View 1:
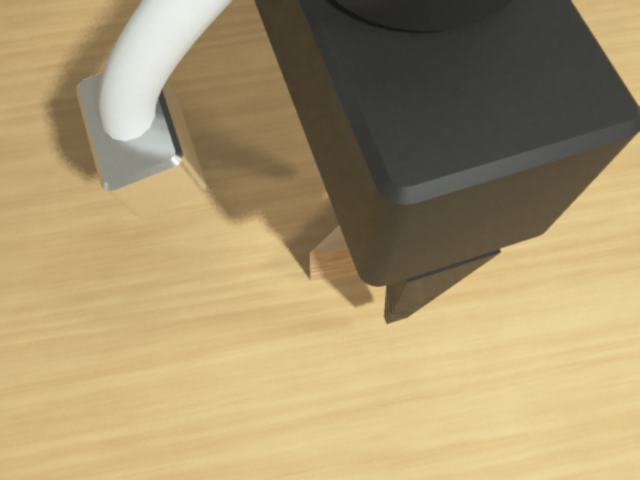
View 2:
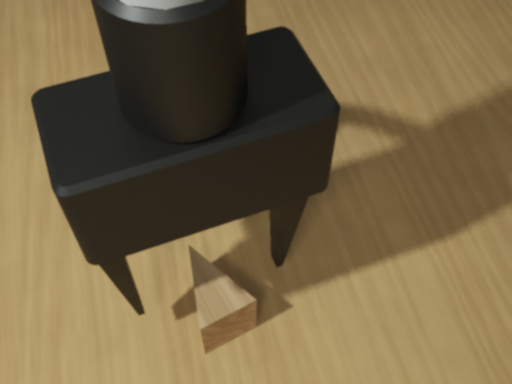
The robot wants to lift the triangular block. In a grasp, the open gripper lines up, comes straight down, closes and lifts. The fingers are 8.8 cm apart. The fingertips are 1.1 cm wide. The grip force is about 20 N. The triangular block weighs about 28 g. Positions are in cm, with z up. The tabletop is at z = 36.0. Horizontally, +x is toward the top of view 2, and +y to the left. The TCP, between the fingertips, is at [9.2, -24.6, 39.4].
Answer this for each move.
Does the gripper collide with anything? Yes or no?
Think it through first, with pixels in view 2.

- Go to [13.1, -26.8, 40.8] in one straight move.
Path of the gripper's tip: [210, 284] to [245, 220]
Height above the table: 3.4 cm to 4.8 cm
Nothing is in the way.
Answer: No
